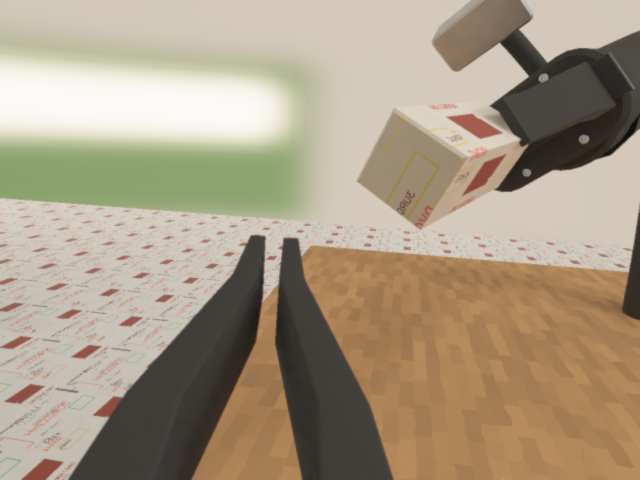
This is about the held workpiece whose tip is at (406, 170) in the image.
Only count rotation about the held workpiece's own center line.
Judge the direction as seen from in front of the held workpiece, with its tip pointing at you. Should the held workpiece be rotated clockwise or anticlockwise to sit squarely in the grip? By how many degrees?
clockwise, 24°
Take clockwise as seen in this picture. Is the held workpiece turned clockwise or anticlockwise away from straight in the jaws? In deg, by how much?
anticlockwise, 24°
